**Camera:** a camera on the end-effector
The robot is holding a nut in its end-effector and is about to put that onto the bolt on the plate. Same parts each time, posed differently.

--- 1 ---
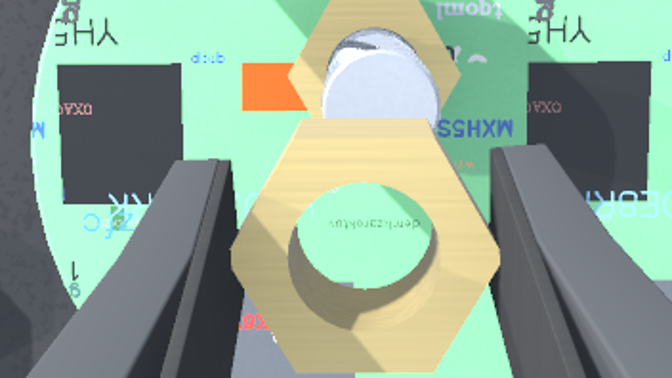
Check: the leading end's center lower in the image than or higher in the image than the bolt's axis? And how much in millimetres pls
lower, 12.4 mm

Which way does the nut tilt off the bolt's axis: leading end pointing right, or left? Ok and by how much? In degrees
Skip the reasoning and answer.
right, 0.8°

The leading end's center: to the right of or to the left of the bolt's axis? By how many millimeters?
left, 2.3 mm
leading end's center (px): (364, 223)
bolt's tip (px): (381, 109)
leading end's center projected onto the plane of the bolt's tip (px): (363, 202)

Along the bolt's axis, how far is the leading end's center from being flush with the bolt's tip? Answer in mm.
Can't tell exactly when looking along the axis: roughly 4 to 18 mm. A side view would help.

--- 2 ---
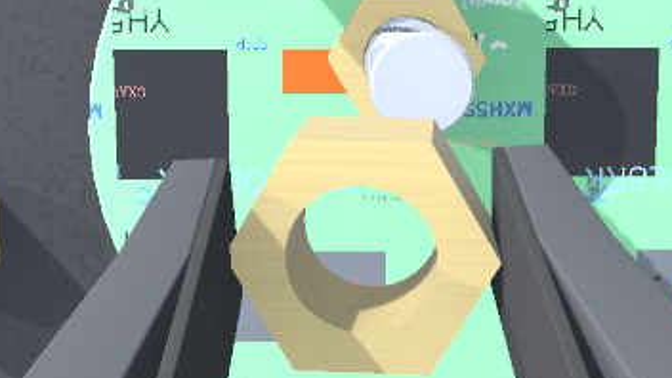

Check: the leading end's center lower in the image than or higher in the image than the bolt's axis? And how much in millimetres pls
lower, 13.4 mm

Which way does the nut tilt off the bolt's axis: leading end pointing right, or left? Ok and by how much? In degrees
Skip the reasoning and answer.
right, 6.1°

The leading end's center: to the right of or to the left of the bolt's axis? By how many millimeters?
left, 7.9 mm
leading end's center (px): (371, 221)
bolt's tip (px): (422, 84)
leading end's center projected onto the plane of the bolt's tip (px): (368, 175)

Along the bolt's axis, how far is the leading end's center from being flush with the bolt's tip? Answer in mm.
Can't tell exactly when looking along the axis: roughly 19 to 34 mm. A side view would help.

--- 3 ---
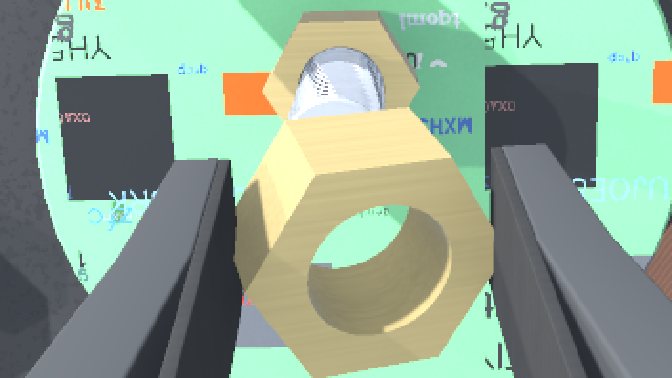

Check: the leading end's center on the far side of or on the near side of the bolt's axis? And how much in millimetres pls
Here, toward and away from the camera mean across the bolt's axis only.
near side, 0.6 mm

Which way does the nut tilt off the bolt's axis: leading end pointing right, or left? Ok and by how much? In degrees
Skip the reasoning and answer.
left, 18.2°

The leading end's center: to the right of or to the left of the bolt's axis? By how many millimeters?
right, 2.0 mm
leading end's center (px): (345, 209)
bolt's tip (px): (334, 148)
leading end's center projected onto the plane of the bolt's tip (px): (348, 146)
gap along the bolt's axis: 26.9 mm

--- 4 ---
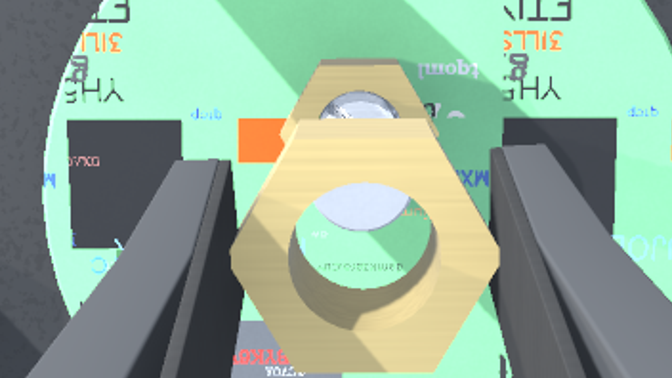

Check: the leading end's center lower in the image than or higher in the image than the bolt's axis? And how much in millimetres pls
0.0 mm

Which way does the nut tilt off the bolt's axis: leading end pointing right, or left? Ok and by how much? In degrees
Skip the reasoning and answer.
0.0°

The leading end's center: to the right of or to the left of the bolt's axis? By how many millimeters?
0.0 mm
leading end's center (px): (363, 223)
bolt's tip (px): (361, 181)
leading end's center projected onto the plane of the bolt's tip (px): (361, 181)

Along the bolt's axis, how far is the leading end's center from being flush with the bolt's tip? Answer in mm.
Can't tell exactly when looking along the axis: roughly 16 to 31 mm. A side view would help.
